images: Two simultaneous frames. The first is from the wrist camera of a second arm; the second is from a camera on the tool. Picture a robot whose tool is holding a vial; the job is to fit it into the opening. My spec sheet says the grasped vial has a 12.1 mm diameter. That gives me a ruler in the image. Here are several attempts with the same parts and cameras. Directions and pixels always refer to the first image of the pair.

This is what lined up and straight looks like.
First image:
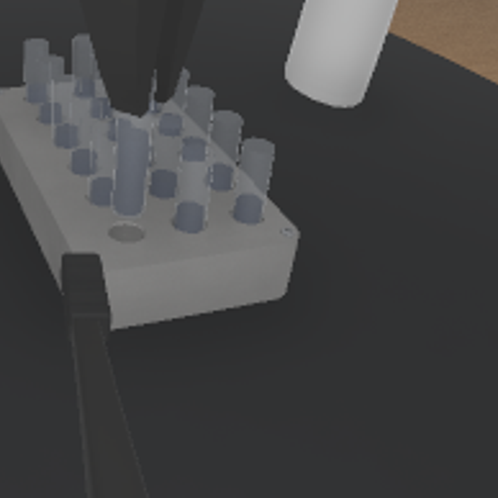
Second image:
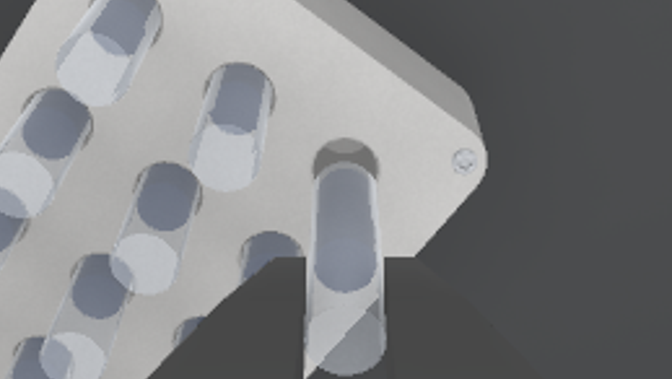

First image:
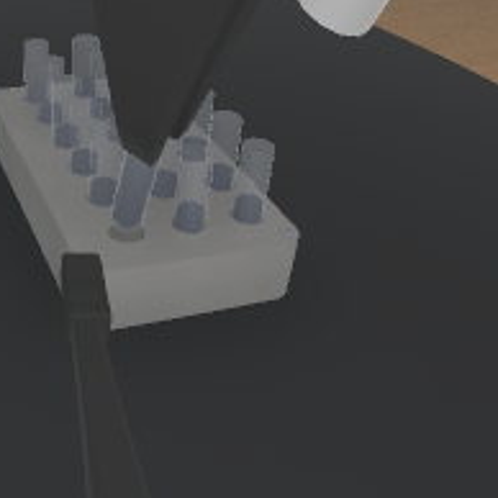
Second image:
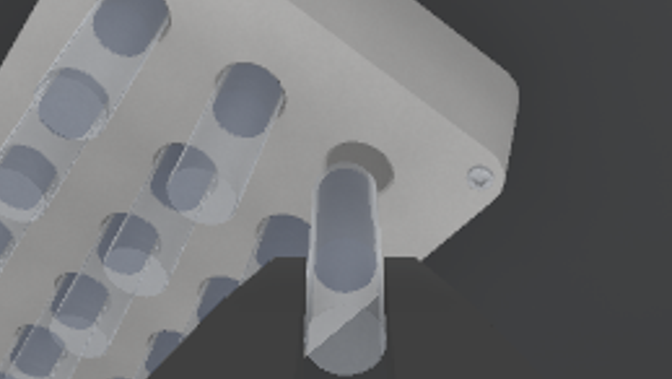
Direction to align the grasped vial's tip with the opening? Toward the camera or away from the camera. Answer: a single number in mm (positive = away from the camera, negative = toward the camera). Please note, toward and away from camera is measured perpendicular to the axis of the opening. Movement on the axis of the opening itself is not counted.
-2.3
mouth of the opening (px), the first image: [126, 232]
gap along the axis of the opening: 4.0 mm

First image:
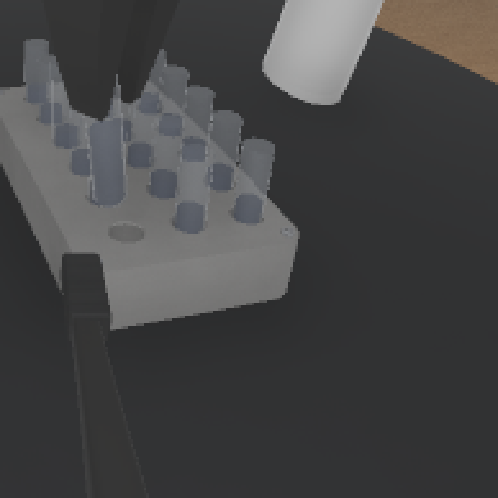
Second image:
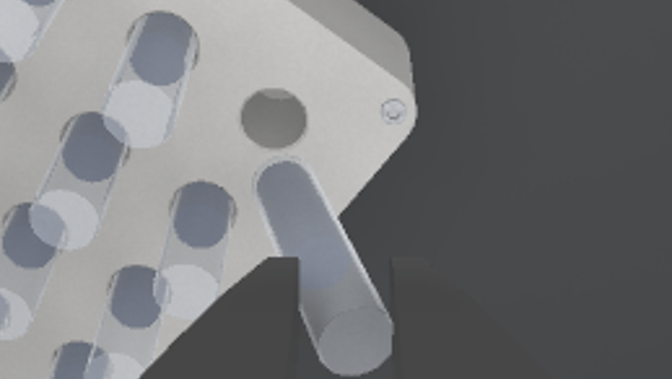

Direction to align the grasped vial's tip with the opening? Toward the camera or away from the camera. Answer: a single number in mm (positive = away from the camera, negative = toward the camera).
-1.4
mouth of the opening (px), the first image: [126, 232]
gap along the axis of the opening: 13.3 mm

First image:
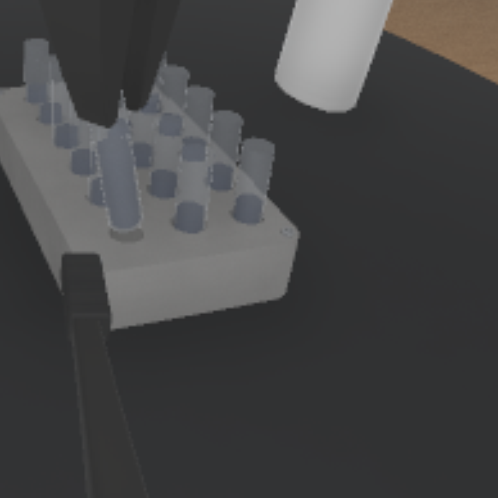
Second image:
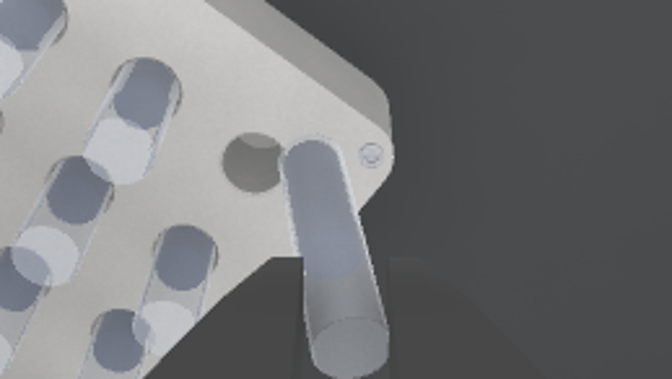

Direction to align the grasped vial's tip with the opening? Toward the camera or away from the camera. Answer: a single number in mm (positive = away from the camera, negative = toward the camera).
13.3
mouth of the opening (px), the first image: [126, 232]
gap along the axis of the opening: 12.4 mm

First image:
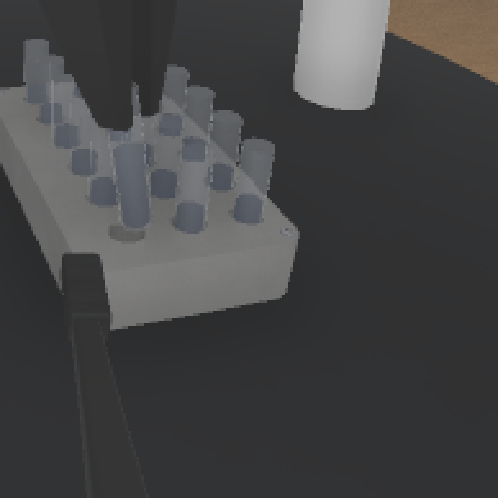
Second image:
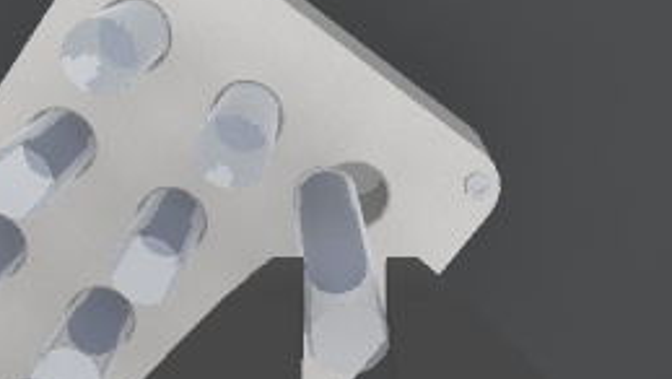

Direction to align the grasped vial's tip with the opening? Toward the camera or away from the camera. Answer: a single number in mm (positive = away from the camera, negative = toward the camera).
-4.5
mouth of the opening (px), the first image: [126, 232]
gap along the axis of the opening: 1.1 mm
